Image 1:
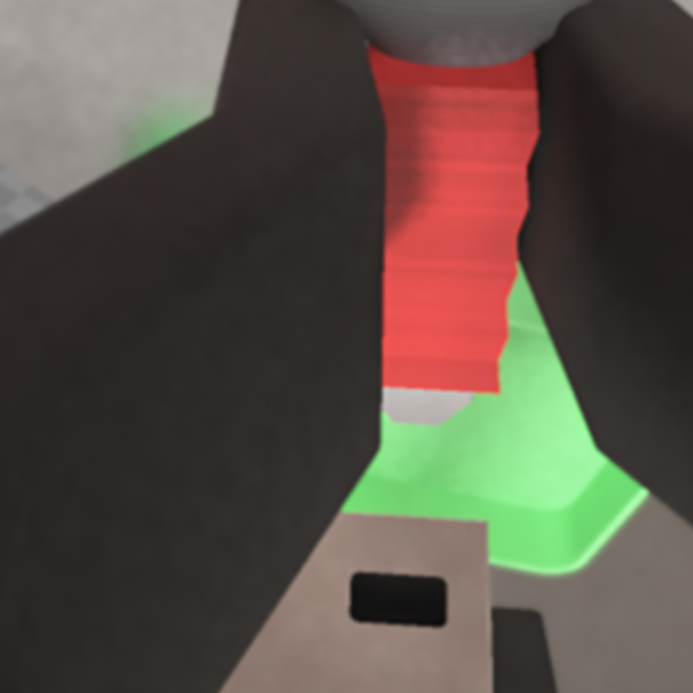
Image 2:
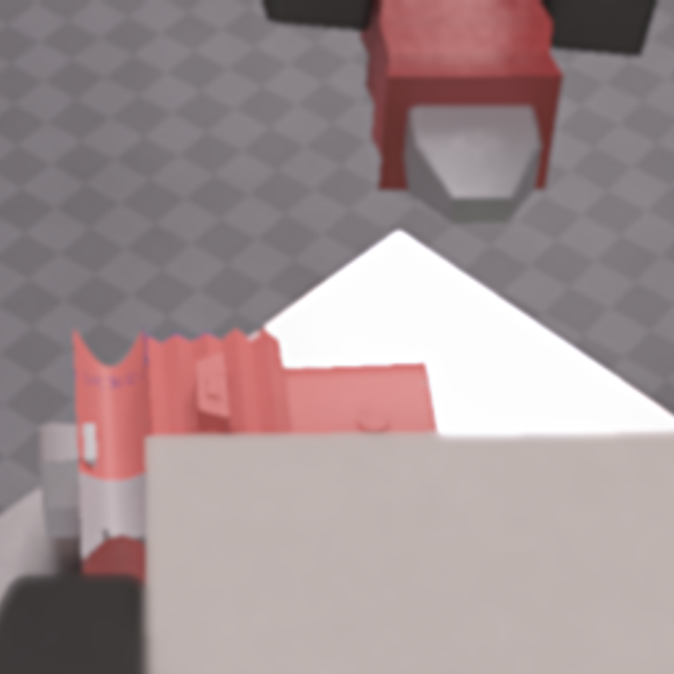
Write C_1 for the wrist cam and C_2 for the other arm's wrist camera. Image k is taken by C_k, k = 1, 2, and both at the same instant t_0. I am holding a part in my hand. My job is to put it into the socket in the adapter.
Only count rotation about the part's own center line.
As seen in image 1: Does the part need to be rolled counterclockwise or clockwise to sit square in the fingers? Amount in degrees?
6° counterclockwise
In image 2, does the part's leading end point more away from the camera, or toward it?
toward
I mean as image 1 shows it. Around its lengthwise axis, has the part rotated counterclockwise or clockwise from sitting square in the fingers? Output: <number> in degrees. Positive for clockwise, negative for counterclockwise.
6
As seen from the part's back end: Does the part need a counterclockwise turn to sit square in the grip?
yes
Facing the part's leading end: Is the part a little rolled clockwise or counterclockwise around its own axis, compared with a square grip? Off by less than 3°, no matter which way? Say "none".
counterclockwise
